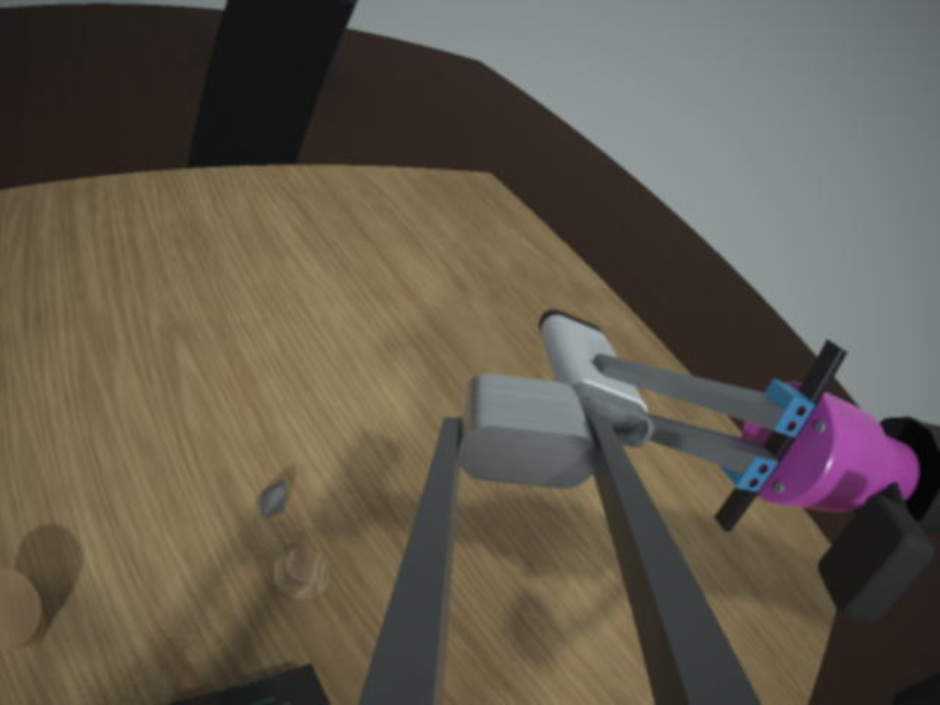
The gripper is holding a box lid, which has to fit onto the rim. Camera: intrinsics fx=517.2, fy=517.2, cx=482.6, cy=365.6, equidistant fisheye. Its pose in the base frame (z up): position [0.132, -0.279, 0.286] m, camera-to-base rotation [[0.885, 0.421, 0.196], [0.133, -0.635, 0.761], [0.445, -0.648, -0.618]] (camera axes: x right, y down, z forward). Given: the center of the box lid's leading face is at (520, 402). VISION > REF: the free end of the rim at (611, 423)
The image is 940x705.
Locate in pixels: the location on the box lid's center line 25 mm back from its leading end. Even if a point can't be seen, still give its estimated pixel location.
(528, 453)

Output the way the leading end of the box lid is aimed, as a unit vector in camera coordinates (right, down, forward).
[-0.01, -0.40, 0.92]

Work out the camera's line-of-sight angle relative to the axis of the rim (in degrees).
33°

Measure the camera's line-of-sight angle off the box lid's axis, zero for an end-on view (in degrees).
28°

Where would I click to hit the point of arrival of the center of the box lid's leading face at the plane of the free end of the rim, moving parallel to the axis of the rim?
(518, 387)

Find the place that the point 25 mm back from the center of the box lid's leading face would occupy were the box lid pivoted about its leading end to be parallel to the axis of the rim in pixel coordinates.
(526, 452)

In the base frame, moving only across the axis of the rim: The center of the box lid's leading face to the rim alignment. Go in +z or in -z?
+z

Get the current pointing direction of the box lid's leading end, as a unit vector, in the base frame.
[0.00, 0.95, -0.31]

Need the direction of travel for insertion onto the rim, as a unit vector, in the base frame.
[0.02, 0.95, -0.31]

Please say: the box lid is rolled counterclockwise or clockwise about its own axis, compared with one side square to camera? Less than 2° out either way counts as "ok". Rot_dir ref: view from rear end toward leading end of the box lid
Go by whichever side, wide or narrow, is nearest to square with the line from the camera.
Clockwise

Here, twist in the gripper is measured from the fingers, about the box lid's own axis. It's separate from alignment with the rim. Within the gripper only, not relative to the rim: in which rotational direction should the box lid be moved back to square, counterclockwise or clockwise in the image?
Counterclockwise

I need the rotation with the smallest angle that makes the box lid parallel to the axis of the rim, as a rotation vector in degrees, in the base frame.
[0, 0, -1]

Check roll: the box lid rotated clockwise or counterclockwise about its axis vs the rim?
Counterclockwise

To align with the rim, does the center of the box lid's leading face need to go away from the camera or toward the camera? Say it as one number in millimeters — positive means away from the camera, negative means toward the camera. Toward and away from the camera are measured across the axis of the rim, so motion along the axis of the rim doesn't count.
20.5
